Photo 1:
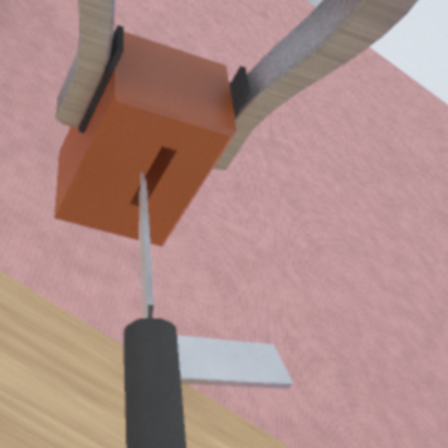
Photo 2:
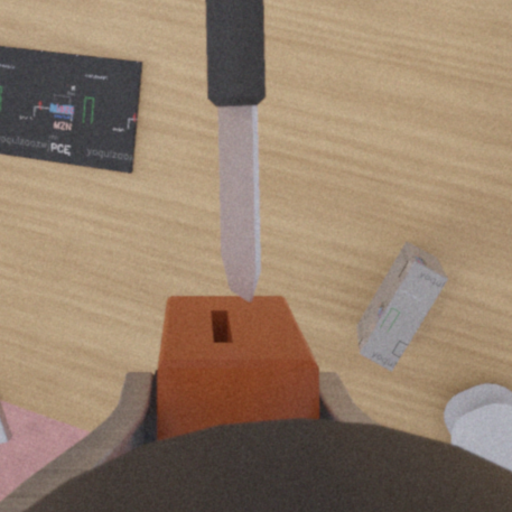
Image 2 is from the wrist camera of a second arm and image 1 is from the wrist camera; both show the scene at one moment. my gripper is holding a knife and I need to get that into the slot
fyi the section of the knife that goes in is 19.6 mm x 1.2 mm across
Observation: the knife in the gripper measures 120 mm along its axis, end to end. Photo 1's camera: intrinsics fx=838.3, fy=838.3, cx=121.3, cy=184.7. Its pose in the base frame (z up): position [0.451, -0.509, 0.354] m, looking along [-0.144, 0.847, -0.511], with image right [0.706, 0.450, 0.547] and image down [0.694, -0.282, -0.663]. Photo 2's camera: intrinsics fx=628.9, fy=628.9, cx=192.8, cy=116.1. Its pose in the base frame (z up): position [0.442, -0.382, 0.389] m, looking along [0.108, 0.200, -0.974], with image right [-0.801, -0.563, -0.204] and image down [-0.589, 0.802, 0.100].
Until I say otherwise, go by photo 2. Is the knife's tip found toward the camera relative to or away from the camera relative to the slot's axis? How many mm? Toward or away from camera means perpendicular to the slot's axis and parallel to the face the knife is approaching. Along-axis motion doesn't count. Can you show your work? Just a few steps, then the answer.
Photo 2: tip at [240, 295], slot at [221, 325]
Photo 1: tip at [141, 188], slot at [152, 178]
Let g be the gap along the axis, d the offset away from photo 2's camera, and s the offset to the right in photo 2
s ≈ 4.6 mm
In photo 2 it looks 6.8 mm out along the axis: 0.95 g + 0.32 d = 6.8
In photo 1 it looks -3.0 mm across the axis (right is positive): -0.47 d - 0.88 s = -3.0
Solving: g = 7.9 mm, d = -2.2 mm
=> Toward, 2.2 mm
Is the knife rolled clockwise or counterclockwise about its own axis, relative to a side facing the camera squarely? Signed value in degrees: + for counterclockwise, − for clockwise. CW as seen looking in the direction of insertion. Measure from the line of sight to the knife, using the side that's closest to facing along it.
25
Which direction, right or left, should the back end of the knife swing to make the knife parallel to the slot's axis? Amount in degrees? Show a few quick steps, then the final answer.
Tip at [240, 295]
50 mm back along its center line: [235, 84]
If it were straight, that would be at [240, 84]
The difference has a component of 4.6 px left
At about 4.25 px/mm, that's 4.6 / 4.25 = 1.1 mm
Its back end leans asin(1.1 / 50) = 1° that way, so its tip points right
=> Right, 1°
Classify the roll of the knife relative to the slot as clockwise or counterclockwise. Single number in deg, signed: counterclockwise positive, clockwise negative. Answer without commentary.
21
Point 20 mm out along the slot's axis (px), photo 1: [154, 233]
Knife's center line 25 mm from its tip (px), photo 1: [145, 262]
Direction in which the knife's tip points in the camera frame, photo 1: [-0.02, -0.70, 0.71]
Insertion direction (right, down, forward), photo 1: [0.00, -0.70, 0.72]
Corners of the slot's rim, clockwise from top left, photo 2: [210, 310], [227, 310], [233, 342], [213, 342]
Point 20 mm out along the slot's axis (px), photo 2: [221, 242]
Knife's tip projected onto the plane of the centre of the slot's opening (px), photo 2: [240, 329]
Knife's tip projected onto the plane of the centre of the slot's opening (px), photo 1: [140, 167]
